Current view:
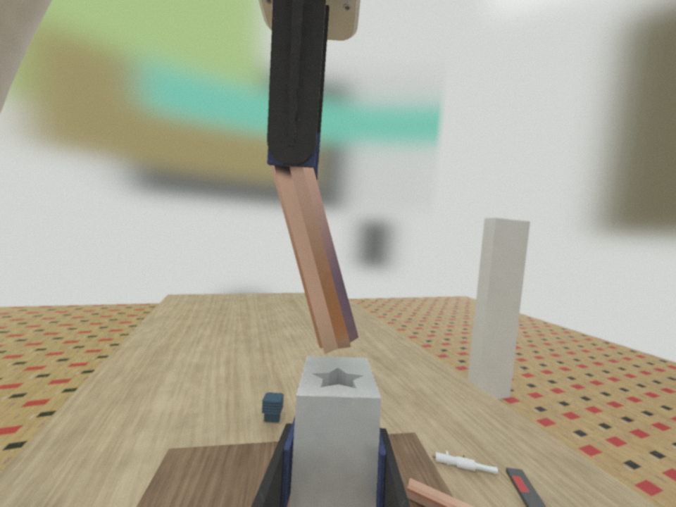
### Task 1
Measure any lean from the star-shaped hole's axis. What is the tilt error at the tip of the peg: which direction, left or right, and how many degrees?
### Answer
Right, 18°
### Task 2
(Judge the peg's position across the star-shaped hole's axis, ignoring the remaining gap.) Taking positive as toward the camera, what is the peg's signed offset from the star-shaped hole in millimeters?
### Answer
-17.7 mm
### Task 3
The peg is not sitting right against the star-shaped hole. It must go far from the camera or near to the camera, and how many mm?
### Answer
Near to the camera, by 17.7 mm.
